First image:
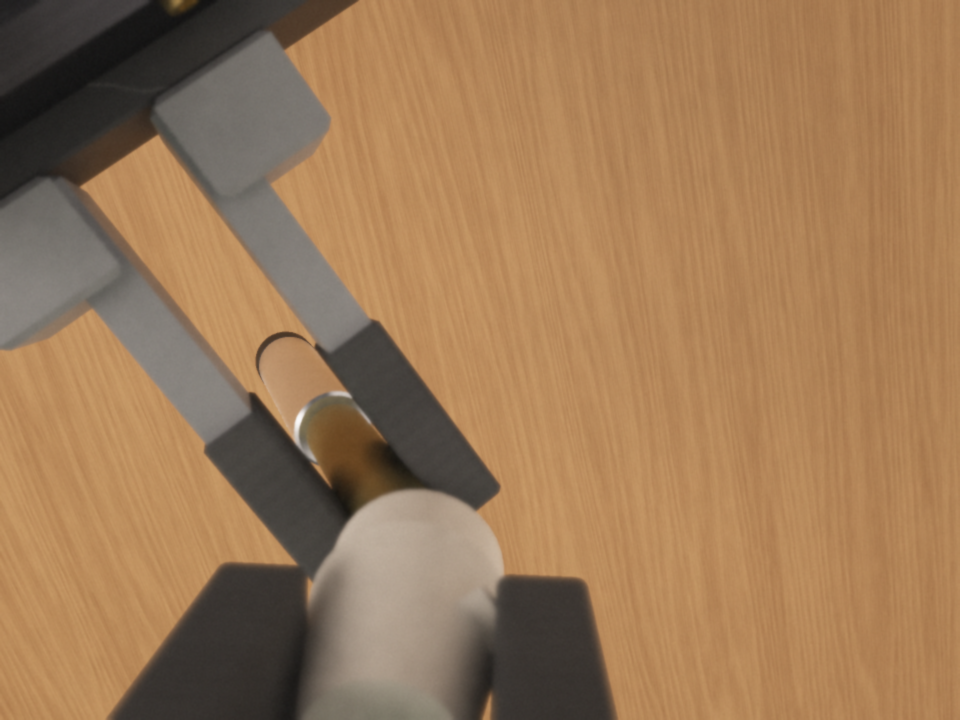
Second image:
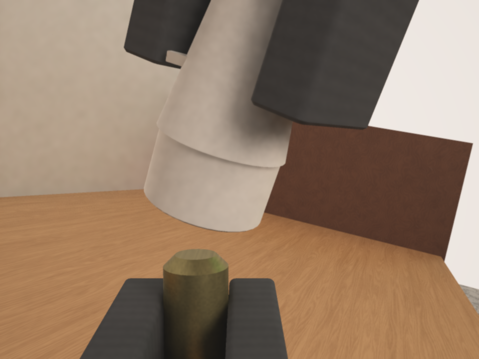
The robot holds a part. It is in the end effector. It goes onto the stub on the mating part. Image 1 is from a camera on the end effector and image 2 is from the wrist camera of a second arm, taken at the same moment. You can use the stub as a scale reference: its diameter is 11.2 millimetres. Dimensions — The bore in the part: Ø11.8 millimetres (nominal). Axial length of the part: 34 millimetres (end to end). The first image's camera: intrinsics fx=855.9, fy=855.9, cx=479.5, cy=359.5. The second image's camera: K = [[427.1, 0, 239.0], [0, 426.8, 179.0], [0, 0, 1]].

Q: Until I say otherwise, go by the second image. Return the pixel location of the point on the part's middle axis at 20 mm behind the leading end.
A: (238, 87)
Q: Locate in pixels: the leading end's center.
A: (203, 203)
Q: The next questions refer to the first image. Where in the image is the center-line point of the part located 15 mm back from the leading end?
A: (404, 634)
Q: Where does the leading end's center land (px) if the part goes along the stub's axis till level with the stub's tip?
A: (399, 540)
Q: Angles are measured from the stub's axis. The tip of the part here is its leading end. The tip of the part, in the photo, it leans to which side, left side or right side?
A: right
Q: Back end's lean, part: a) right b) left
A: b
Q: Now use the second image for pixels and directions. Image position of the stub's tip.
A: (195, 254)
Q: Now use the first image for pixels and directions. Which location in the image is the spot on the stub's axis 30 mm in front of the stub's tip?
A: (496, 658)
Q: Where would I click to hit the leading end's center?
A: (418, 569)
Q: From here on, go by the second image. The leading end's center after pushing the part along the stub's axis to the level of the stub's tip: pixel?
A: (203, 255)
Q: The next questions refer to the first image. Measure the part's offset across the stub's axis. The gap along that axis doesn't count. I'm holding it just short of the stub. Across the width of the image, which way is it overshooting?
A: To the left.
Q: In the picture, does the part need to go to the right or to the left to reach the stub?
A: It needs to go to the right.
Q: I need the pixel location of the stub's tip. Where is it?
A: (411, 538)
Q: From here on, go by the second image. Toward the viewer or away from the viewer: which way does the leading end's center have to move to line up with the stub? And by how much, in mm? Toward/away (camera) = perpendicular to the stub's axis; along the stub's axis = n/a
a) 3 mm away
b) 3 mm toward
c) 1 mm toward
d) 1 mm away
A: d
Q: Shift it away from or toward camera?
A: Away
